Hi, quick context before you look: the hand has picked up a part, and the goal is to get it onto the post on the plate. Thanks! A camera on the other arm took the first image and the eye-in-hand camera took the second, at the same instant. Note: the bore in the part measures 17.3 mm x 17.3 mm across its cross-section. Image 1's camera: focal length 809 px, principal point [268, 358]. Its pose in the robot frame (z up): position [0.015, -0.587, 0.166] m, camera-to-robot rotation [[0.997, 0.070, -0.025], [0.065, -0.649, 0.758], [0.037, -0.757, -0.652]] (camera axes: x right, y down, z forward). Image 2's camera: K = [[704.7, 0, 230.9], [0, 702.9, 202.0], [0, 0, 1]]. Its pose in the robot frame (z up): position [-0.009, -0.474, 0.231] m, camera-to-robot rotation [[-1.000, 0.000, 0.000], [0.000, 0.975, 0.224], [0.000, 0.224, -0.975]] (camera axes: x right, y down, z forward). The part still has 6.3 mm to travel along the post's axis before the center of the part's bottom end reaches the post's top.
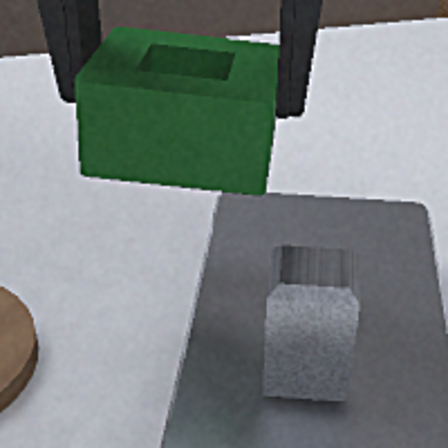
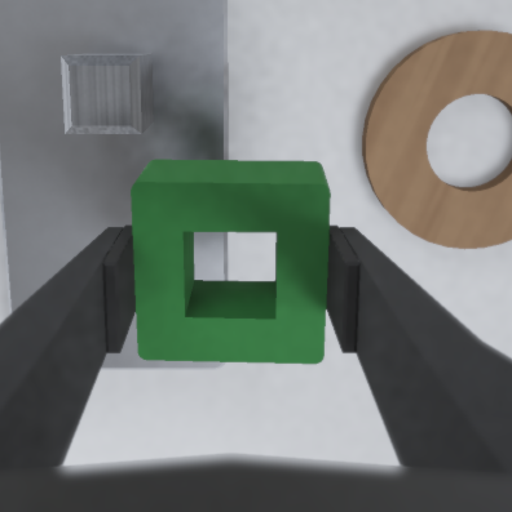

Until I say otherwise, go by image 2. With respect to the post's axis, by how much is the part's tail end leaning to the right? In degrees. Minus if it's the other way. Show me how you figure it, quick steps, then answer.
Leading end at [234, 242]
10 mm back along its center line: [232, 260]
If it were straight, that would be at [234, 257]
The difference has a component of 2.5 px to the left
At about 5.07 px/mm, that's 2.5 / 5.07 = 0.5 mm
Its tail end leans asin(0.5 / 10) = 3° that way, so its leading end points to the right
Final answer: -3
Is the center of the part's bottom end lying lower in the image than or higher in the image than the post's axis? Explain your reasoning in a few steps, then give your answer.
Leading end at [234, 242], post at [100, 96]
Gap along the axis ≈ 6.3 mm
Pushed straight on, it lands at [234, 234]
Its miss has a component of 138.8 px toward the bottom of the picture
Scale that way ≈ 4.58 px/mm
Offset = 138.8 / 4.58 = 30.3 mm
Final answer: lower
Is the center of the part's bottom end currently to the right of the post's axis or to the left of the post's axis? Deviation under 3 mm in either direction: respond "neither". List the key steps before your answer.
Leading end at [234, 242], post at [100, 96]
Gap along the axis ≈ 6.3 mm
Pushed straight on, it lands at [234, 234]
Its miss has a component of 131.6 px to the right
Scale that way ≈ 4.66 px/mm
Offset = 131.6 / 4.66 = 28.2 mm
Final answer: right
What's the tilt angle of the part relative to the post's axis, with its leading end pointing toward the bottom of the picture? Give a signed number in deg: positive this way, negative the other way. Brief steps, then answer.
Leading end at [234, 242]
10 mm back along its center line: [232, 260]
If it were straight, that would be at [234, 257]
The difference has a component of 3.1 px toward the bottom of the picture
At about 4.84 px/mm, that's 3.1 / 4.84 = 0.6 mm
Its tail end leans asin(0.6 / 10) = 3° that way, so its leading end points toward the top of the picture
Final answer: -3
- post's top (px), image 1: [315, 266]
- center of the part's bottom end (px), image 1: [185, 150]
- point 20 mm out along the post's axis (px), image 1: [324, 167]
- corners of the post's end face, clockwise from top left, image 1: [282, 245], [348, 249], [349, 288], [279, 283]
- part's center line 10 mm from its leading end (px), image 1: [186, 102]
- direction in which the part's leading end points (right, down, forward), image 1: [-0.09, 0.79, 0.60]
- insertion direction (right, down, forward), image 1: [-0.04, 0.76, 0.65]
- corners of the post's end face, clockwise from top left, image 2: [68, 65], [129, 65], [131, 125], [71, 125]
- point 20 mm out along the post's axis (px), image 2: [80, 104]
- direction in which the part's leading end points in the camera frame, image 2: [0.05, -0.29, 0.96]
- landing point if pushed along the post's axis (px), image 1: [185, 177]
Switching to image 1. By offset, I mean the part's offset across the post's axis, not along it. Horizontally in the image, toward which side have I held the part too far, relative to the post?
The left.
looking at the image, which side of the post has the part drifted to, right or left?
left
